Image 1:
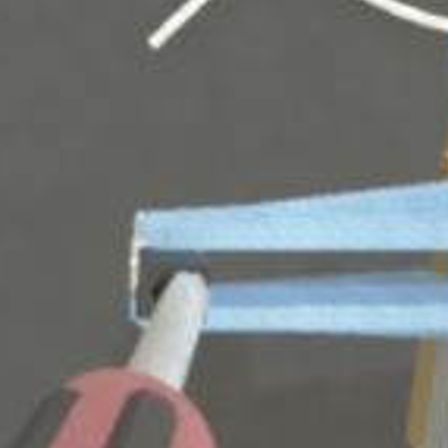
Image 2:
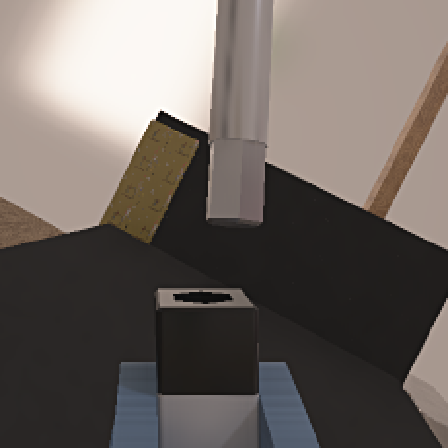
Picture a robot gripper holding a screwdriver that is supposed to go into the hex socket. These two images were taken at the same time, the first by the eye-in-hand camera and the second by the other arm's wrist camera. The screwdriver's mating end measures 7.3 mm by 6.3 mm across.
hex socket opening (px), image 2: [202, 297]
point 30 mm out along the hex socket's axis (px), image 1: [183, 355]
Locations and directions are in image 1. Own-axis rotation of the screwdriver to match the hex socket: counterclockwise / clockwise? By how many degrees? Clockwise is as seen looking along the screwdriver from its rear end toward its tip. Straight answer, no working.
clockwise, 1°
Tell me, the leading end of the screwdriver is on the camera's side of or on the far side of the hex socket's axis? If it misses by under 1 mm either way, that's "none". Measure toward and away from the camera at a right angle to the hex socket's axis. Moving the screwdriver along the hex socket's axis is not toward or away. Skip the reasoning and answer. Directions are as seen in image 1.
camera's side
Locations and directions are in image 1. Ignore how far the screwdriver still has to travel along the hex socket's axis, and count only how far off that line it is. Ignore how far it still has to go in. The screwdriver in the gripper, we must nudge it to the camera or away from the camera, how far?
Away from the camera, 3.1 mm.
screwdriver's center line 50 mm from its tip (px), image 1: [154, 375]
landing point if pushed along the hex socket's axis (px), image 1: [184, 275]
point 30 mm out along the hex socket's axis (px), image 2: [199, 58]
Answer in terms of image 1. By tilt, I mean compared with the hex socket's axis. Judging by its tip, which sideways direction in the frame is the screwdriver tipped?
Right
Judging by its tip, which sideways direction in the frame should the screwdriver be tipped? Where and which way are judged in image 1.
Left
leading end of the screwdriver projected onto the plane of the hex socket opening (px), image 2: [234, 300]
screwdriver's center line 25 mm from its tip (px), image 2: [243, 33]
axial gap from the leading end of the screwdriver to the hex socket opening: 9.1 mm
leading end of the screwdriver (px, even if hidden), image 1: [188, 291]
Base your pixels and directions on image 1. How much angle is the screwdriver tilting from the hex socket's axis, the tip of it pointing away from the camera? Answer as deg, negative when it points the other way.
7
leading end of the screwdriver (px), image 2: [233, 224]
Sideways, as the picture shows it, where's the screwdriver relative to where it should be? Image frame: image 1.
Too far right
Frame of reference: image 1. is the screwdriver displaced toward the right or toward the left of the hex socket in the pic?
toward the right
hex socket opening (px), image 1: [172, 293]
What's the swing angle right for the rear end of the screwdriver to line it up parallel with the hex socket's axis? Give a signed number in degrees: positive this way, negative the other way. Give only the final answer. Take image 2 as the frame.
-4
